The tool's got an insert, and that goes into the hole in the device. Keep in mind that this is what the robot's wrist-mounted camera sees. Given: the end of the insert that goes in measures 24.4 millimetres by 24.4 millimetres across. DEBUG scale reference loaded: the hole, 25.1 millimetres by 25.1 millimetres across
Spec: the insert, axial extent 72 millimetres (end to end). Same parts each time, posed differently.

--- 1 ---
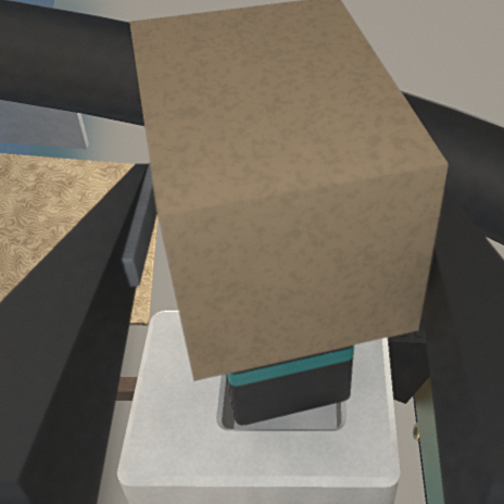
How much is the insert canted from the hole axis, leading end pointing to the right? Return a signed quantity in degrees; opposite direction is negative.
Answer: 0

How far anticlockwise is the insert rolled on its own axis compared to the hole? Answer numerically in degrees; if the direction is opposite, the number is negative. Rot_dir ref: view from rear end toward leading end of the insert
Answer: 15

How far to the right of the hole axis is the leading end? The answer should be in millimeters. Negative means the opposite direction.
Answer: 0

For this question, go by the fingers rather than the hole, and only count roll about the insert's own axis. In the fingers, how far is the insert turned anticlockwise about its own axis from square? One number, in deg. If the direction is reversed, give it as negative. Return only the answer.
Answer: 15

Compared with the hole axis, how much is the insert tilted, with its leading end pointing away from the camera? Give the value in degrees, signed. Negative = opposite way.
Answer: 0

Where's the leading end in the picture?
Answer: [282, 366]

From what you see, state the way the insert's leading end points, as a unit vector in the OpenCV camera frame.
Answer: [0.00, 0.73, 0.68]

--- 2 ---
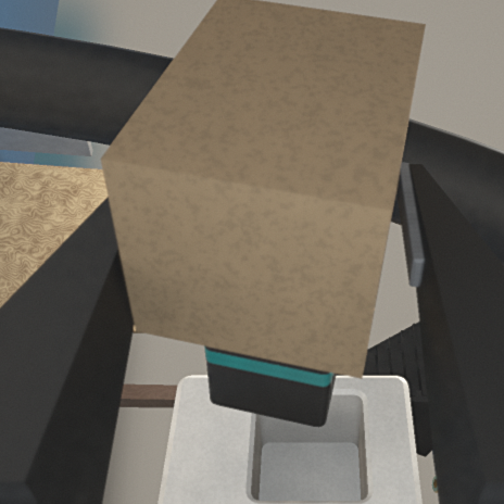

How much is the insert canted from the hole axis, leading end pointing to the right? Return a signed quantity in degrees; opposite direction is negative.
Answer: -3

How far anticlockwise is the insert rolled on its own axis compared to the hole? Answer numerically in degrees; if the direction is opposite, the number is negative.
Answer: -12

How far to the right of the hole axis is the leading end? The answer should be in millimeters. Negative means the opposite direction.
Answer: -6

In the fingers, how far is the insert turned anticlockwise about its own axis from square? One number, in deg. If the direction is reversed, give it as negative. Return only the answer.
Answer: -12

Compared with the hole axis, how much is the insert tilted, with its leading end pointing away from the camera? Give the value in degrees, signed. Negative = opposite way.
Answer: -1

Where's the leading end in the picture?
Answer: [280, 369]

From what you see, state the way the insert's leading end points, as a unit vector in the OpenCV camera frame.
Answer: [-0.05, 0.74, 0.67]

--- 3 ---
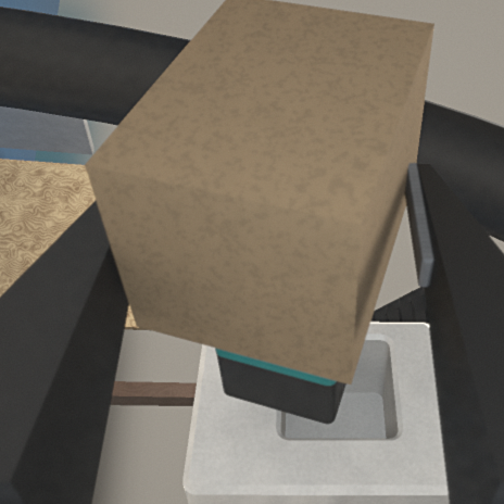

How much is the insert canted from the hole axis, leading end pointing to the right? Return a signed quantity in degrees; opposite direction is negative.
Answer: 0

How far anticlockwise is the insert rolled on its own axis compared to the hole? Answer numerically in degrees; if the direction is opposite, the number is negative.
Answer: -17

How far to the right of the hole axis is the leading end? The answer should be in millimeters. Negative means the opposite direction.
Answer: -10

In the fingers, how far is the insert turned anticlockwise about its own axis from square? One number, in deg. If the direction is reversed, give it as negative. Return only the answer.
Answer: -17

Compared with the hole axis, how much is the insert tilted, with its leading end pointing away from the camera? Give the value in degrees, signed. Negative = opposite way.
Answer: 1

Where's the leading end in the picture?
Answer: [294, 363]

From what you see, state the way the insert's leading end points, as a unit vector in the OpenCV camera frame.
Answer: [0.01, 0.72, 0.69]

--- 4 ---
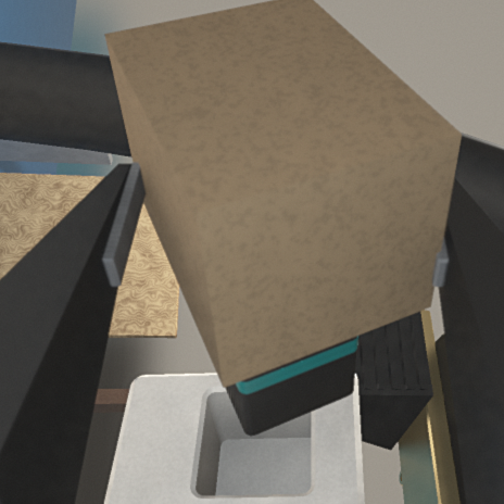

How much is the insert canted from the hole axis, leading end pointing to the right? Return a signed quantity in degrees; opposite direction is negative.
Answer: -3

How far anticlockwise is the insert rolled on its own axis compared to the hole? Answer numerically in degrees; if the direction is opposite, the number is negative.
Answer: 25

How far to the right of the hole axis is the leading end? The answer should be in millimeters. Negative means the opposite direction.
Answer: 8

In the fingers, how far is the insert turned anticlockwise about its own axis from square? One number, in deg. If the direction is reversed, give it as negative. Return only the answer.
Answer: 25

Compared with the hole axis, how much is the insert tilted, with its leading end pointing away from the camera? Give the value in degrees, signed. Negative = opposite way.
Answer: -1

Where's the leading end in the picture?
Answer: [279, 372]

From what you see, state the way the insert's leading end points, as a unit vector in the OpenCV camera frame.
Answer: [0.00, 0.75, 0.66]

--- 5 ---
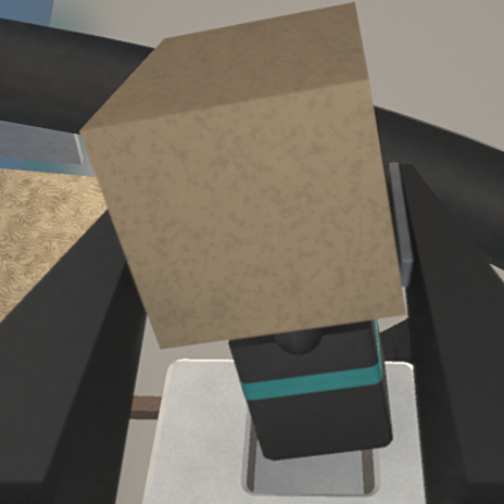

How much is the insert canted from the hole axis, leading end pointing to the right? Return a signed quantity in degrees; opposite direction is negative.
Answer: 13

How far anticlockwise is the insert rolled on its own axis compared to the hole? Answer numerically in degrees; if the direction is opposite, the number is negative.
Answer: 0

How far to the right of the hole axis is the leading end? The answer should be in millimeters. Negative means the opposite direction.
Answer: 3

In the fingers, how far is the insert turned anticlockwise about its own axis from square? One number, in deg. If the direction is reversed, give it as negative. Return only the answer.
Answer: -1

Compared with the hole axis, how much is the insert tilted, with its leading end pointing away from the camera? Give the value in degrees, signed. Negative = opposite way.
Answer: -14

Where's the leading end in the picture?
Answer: [328, 408]

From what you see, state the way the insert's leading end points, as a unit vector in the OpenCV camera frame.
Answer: [0.19, 0.88, 0.45]
